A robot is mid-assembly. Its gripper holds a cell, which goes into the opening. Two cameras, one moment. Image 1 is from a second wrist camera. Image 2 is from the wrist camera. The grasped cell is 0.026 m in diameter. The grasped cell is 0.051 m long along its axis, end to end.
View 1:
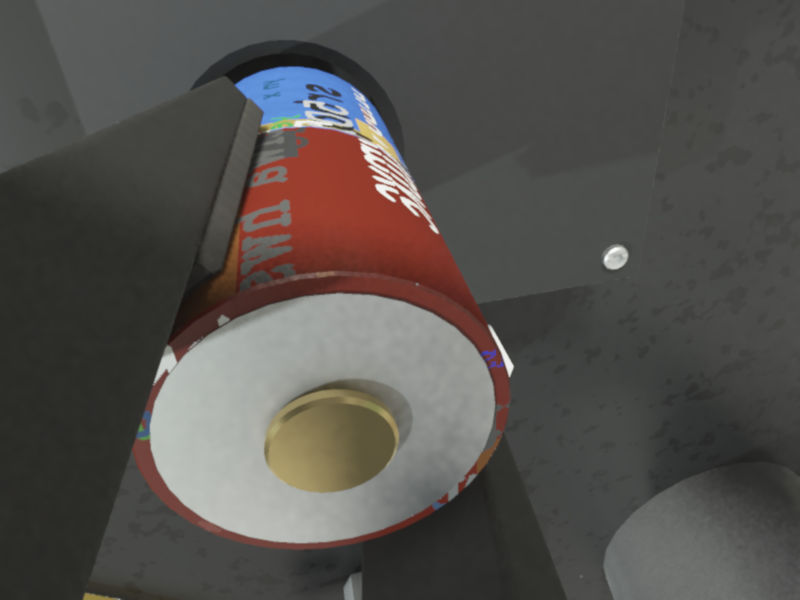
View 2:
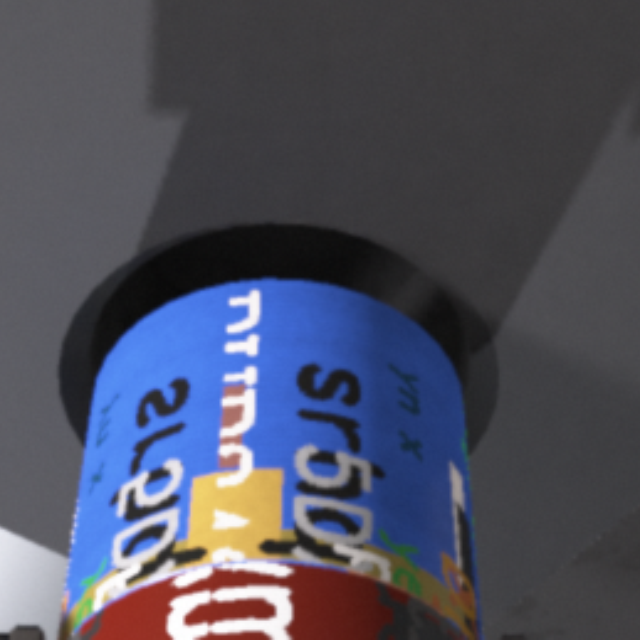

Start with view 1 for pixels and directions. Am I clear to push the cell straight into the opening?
Yes. It's lined up and straight, so guide it straight in.
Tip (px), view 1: (297, 166)
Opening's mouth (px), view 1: (293, 161)
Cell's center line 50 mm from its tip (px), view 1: (331, 436)
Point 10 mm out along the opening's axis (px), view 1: (296, 189)
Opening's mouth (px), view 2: (279, 387)
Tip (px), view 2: (278, 412)
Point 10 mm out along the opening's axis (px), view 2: (275, 495)
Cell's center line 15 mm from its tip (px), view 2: (273, 587)
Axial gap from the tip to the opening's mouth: 3.1 mm
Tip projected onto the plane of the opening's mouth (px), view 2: (280, 380)
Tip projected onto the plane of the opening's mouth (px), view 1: (296, 158)
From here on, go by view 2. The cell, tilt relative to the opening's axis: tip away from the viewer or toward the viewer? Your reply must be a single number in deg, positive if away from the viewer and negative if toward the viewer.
0
